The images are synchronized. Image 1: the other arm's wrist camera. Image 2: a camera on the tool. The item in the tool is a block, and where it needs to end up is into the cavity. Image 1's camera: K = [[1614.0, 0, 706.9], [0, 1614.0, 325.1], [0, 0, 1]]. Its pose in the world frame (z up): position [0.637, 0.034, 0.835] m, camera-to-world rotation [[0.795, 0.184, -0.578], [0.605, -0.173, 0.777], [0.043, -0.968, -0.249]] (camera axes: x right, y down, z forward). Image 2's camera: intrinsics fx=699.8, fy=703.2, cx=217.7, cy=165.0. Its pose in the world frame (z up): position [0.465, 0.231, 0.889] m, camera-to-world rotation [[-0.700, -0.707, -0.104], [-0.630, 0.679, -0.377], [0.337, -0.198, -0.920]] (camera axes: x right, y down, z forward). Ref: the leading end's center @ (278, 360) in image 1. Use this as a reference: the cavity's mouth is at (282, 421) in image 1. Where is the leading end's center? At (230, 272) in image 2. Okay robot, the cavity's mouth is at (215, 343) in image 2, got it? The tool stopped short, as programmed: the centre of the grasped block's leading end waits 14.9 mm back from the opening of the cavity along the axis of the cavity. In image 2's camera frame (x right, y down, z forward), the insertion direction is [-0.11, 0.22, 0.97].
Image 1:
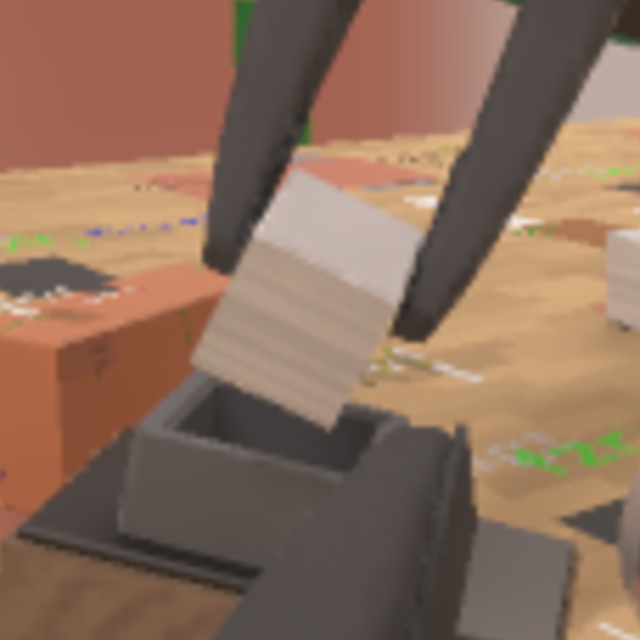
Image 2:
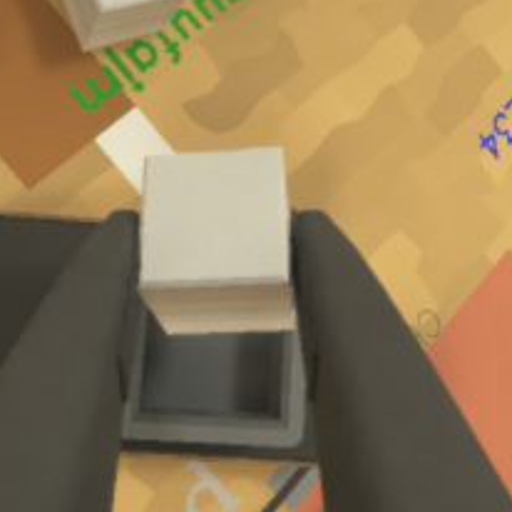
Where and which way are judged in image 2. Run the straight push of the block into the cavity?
No. Tilt the block's back end 14° right and 16° down in the image, pivoting on its leading end. Roll it 4° clockwise, as seen from its back end. Shift the block 13.4 mm down in the image. Then slide it straight in.
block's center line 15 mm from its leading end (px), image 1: (315, 290)
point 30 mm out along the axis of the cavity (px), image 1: (319, 255)
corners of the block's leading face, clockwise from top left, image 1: (235, 297), (355, 355), (324, 427), (194, 366)
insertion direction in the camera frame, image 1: [-0.27, 0.93, 0.24]
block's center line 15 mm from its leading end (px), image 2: (220, 242)
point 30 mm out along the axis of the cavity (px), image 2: (235, 347)
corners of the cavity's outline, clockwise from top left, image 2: (151, 266), (287, 277), (281, 422), (138, 414)
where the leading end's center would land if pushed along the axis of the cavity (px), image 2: (221, 278)
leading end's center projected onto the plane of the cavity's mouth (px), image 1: (259, 446)
